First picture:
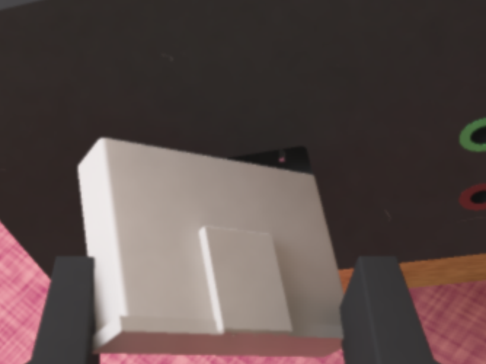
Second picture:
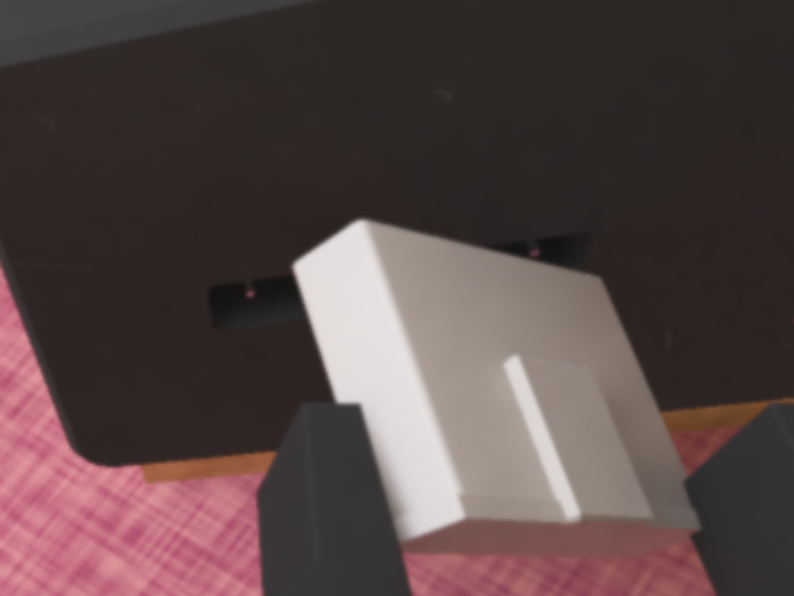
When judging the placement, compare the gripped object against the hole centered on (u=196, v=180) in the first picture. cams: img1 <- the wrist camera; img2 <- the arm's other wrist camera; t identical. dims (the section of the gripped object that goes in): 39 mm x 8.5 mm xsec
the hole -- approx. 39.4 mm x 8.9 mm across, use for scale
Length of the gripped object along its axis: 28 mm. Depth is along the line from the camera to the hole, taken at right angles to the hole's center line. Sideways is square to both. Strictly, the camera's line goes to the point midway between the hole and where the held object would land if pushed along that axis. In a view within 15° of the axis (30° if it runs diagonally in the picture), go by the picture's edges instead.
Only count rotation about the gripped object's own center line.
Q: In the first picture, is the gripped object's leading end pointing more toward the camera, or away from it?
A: away
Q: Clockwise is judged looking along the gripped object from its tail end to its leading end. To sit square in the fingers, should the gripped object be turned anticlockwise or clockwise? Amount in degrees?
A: anticlockwise, 29.3°
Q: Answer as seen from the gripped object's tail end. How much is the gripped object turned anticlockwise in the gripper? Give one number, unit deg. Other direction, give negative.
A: -29.3
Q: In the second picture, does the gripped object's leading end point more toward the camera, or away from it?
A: away
